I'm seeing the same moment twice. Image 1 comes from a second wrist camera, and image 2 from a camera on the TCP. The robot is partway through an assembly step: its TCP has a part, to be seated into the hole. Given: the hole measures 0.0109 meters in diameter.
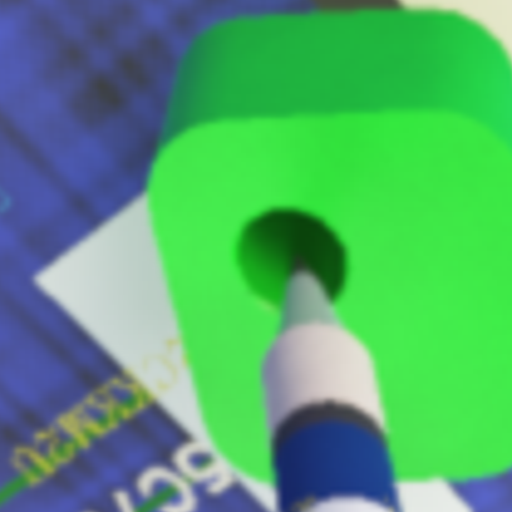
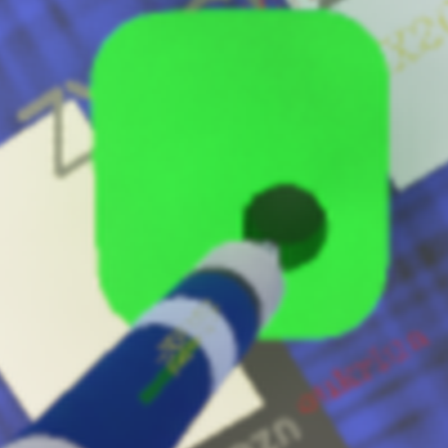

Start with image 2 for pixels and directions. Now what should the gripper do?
Swing the part's tail end 8° right and 2° up in the image, pivoting on its leading end. Shift the part 1.2 mm right and 1.8 mm up in the image. Then push it straight in.
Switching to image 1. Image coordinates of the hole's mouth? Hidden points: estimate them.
(291, 263)
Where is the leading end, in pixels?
(298, 261)
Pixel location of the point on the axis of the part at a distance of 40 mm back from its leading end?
(334, 477)
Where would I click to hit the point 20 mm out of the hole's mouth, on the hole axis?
(278, 369)
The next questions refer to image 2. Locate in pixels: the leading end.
(274, 245)
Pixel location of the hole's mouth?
(285, 227)
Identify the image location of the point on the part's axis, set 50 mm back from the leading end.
(186, 346)
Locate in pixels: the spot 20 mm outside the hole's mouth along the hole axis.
(280, 253)
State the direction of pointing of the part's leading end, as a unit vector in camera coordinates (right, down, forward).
[0.23, -0.31, 0.92]
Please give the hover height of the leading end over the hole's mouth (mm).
3.3 mm
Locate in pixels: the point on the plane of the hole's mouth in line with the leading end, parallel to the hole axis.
(275, 241)
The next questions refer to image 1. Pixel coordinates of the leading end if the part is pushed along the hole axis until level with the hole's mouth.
(300, 245)
